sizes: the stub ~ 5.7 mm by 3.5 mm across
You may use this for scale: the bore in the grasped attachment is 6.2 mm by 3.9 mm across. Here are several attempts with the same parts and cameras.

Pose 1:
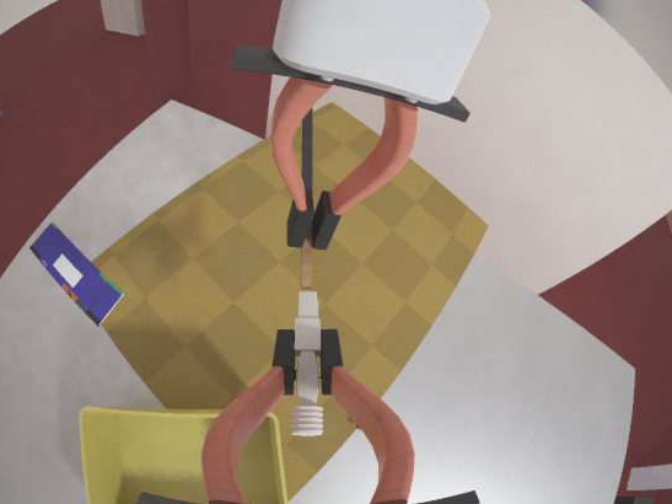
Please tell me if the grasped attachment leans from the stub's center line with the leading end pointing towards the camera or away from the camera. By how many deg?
away, 19 deg
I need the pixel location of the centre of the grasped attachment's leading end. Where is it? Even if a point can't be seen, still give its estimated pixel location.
(307, 295)

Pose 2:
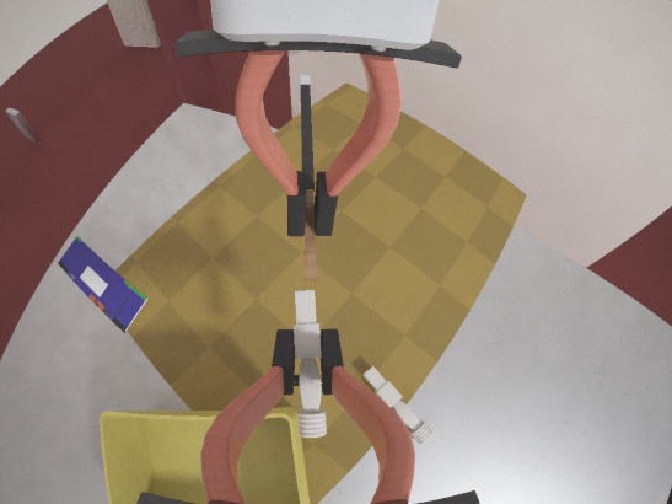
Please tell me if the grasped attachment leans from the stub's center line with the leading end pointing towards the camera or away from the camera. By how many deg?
towards, 3 deg
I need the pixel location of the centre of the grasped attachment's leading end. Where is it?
(304, 291)

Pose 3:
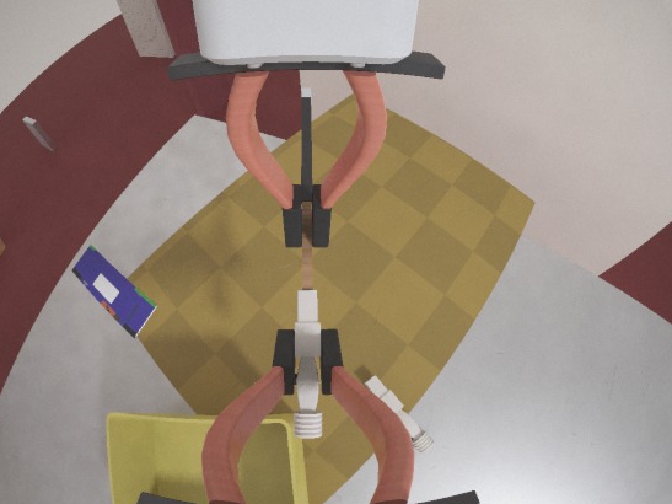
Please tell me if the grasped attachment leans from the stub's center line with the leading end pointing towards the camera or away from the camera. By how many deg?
0 deg
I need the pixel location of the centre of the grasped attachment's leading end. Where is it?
(307, 291)

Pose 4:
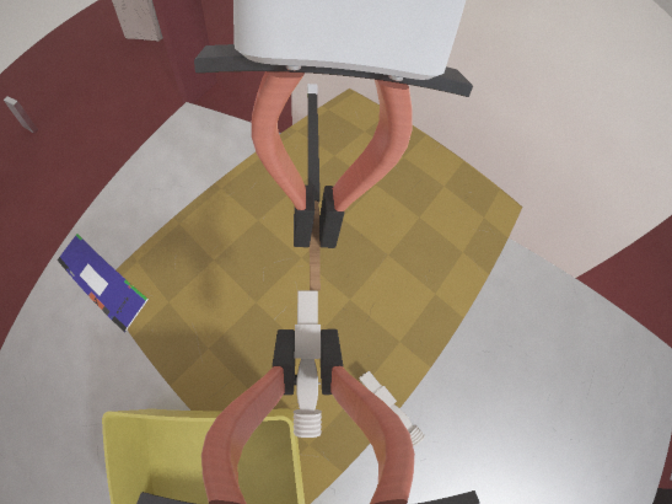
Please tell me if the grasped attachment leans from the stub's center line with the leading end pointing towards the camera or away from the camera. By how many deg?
towards, 3 deg
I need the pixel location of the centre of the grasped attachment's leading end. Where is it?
(307, 291)

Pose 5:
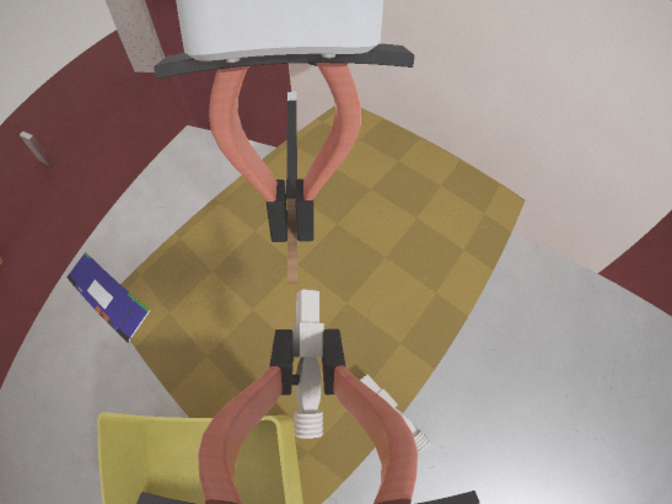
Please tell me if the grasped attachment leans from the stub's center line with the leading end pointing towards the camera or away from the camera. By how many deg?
towards, 3 deg
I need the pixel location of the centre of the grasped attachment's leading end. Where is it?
(307, 291)

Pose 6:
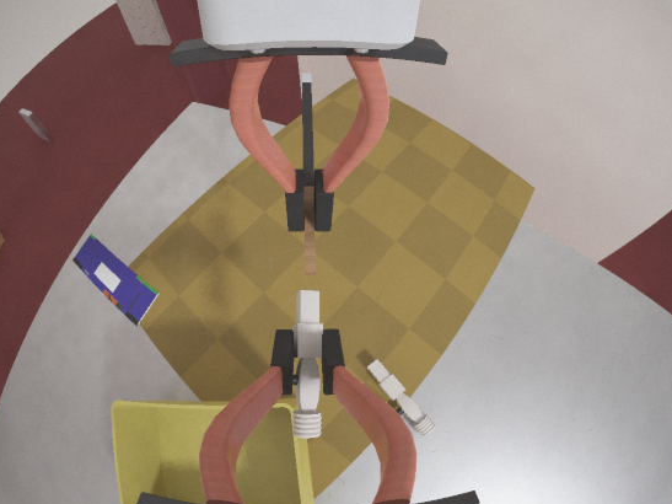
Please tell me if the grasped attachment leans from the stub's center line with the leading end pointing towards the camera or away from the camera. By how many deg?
0 deg
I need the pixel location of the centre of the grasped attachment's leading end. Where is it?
(308, 291)

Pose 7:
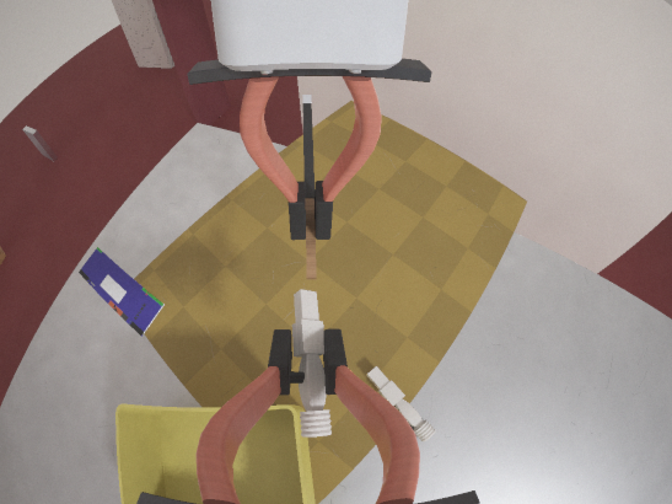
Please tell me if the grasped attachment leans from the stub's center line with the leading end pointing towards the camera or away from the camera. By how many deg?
away, 8 deg
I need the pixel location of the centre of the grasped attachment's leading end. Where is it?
(305, 292)

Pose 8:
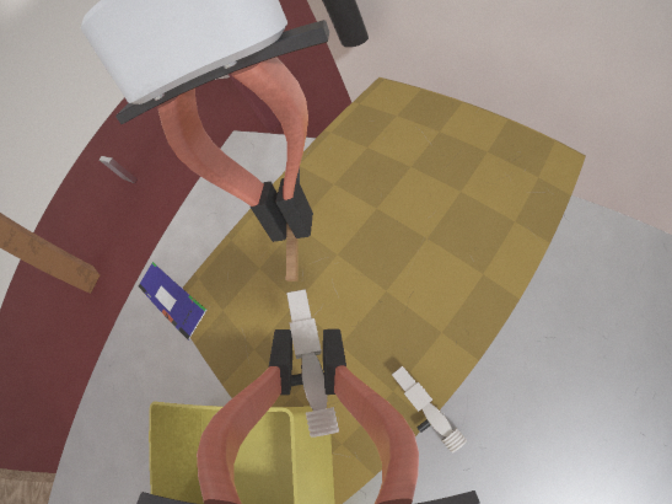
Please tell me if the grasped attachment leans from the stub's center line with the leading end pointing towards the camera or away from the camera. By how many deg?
away, 11 deg
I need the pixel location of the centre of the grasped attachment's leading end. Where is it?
(296, 293)
